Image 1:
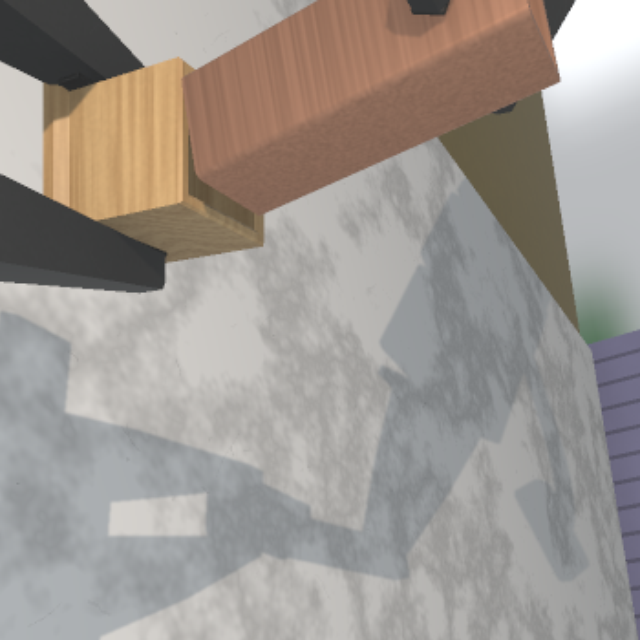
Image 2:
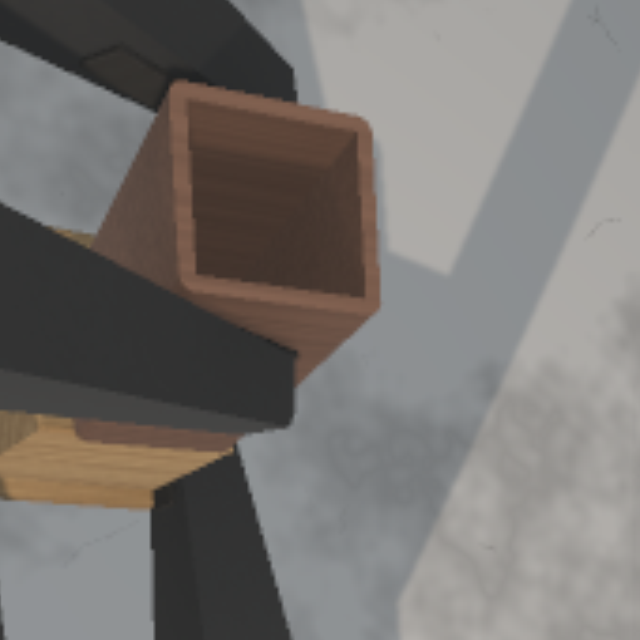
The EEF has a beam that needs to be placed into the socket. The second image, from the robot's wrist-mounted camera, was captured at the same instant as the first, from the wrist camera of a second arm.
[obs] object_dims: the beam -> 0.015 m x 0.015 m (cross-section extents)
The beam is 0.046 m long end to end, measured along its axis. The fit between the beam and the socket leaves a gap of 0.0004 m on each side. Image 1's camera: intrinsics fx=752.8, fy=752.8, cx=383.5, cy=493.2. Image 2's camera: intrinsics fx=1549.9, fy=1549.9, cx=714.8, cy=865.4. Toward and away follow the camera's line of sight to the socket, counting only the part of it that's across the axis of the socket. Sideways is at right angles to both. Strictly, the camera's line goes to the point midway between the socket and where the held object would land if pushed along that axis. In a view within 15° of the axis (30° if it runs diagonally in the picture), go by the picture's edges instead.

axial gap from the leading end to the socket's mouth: 2.2 mm
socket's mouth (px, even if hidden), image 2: [132, 340]
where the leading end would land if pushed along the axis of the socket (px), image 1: [210, 152]
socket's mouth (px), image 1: [226, 158]
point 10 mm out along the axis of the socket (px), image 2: [174, 311]
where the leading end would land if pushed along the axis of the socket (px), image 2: [141, 377]
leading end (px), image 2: [150, 371]
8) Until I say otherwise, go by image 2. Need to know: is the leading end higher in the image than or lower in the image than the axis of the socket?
lower
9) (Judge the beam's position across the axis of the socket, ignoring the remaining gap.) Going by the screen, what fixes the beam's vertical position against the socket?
Bring it higher
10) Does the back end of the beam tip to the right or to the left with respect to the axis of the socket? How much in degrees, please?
left, 12 degrees
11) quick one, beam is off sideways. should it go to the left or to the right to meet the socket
to the left
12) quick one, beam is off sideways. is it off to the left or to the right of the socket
to the right
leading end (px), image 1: [223, 149]
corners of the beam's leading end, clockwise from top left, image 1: [180, 73], [247, 126], [262, 218], [196, 177]
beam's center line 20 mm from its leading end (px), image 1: [344, 89]
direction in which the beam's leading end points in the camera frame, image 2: [-0.52, 0.00, 0.86]
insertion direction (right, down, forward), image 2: [-0.68, 0.02, 0.73]
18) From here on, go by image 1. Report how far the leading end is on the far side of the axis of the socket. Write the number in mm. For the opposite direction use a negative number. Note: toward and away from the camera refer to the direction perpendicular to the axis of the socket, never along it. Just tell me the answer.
-3.5
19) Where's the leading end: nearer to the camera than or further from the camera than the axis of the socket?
nearer
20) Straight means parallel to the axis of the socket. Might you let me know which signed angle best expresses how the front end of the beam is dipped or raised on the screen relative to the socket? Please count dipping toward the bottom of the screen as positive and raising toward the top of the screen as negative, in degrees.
+10°
